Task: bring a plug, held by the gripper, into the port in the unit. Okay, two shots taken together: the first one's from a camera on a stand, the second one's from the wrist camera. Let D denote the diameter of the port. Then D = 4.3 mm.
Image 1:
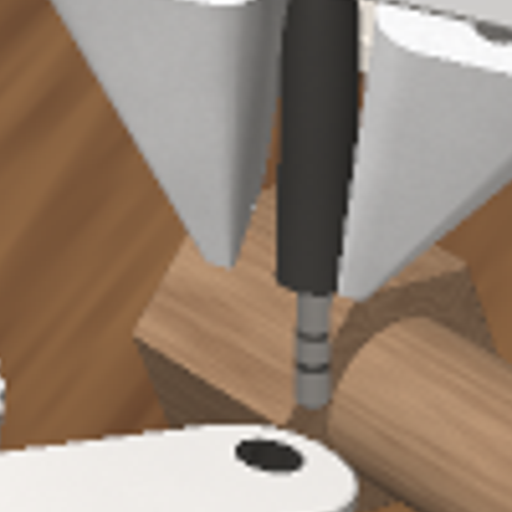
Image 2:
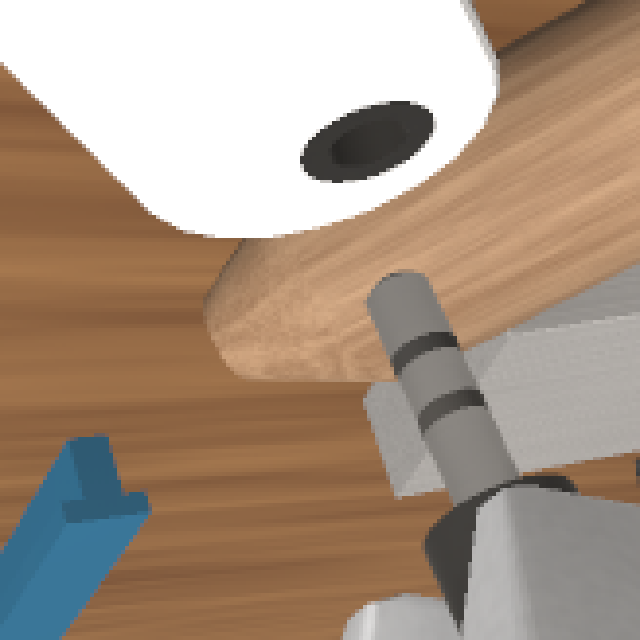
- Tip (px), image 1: [311, 403]
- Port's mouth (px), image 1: [269, 456]
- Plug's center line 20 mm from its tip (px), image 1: [315, 226]
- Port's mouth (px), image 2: [368, 142]
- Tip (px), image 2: [393, 285]
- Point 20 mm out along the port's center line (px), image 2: [499, 494]
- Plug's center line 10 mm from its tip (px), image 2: [467, 448]
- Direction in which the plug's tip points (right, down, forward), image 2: [-0.34, -0.78, 0.52]
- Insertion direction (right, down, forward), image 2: [-0.29, -0.85, 0.44]
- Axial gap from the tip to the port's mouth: 6.7 mm
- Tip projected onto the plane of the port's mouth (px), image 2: [354, 177]
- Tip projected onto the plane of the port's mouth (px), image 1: [302, 460]
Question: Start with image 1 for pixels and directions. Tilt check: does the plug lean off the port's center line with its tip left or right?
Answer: Right
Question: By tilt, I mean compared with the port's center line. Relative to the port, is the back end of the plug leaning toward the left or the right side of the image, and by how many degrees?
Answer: Toward the left side, 6 degrees
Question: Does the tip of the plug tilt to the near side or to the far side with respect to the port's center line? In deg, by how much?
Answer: Near side, 1 degree
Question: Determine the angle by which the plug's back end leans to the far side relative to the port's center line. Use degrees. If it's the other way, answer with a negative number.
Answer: 1
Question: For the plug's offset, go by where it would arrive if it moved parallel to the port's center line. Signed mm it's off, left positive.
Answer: -3.3 mm
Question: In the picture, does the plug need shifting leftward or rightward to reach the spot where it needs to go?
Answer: It needs shifting leftward.
